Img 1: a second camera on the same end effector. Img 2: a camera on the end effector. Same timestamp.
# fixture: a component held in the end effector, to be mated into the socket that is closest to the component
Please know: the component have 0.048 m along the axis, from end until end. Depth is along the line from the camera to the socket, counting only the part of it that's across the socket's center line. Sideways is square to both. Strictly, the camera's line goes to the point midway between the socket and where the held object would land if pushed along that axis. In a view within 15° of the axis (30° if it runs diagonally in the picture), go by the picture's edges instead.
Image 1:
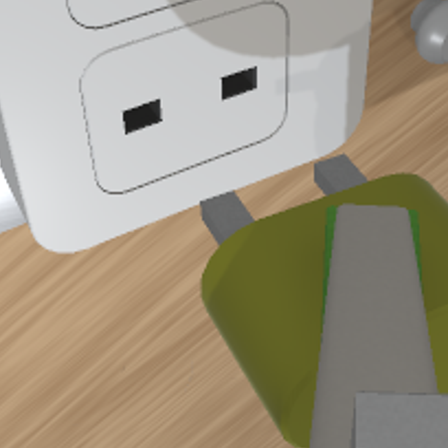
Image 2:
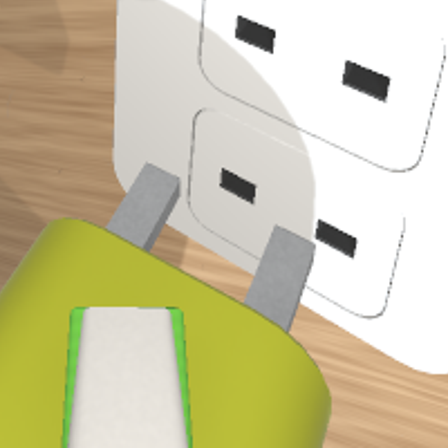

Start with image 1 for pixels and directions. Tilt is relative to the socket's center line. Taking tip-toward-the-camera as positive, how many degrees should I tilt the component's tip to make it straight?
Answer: 5 degrees
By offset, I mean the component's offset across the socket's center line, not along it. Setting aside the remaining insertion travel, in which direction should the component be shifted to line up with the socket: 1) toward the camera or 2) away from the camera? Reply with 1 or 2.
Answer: 2
